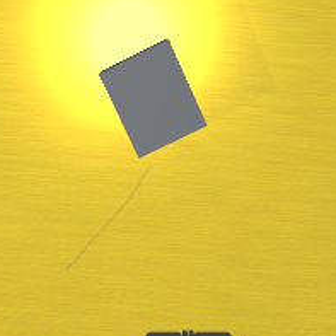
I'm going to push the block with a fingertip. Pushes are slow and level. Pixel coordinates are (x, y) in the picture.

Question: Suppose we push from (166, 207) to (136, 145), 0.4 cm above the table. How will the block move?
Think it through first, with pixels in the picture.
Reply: In the picture, it goes mostly up.
The center of mass is at (152, 98).
The push's line passes left of the center of mass.
Pushing up, left of the center of mass, turns it clockwise.
Answer: It slides, and turns clockwise by about 10° (seen from above).
